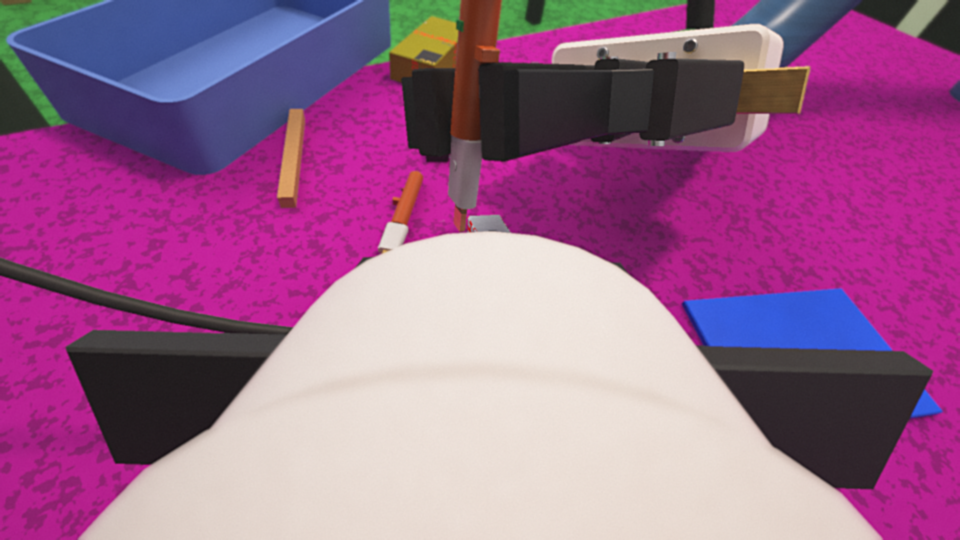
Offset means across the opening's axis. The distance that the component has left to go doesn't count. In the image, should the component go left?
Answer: No

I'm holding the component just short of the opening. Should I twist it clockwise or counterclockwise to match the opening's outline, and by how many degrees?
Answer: Clockwise, 12 degrees.

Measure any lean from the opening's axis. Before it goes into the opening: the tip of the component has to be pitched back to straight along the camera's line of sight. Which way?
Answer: Toward the lens

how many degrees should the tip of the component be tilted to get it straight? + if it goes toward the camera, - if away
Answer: +7°

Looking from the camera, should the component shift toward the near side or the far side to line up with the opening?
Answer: Far side

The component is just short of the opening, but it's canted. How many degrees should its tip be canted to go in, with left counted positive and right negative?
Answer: -5°

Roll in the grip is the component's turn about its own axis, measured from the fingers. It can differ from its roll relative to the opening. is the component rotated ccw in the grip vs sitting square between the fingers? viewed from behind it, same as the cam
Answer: no

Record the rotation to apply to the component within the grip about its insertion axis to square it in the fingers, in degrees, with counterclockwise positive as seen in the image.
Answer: +30°

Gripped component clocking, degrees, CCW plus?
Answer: -30°
